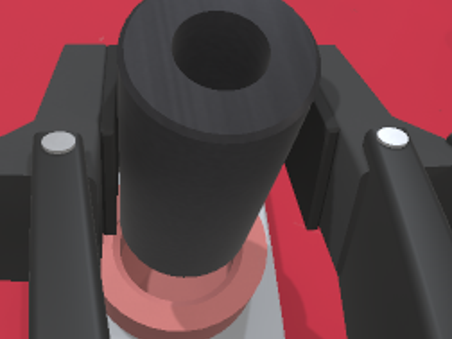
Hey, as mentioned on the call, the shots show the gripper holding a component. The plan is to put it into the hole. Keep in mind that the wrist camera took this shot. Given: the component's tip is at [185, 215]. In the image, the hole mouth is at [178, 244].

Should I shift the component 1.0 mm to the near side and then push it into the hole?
Not yet. That move goes the wrong way. Swing the component's top 2 degrees to the far side, pivoting on its tip. Move the component 1.0 mm to the far side. Then slide it straight in.
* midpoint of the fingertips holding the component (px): [200, 92]
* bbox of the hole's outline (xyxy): [120, 193, 235, 299]
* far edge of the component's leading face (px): [196, 158]
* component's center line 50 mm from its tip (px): [209, 106]
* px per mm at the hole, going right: 3.6
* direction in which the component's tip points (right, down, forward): [-0.01, 0.60, 0.80]
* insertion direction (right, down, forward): [-0.01, 0.64, 0.77]
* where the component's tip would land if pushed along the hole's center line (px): [178, 247]
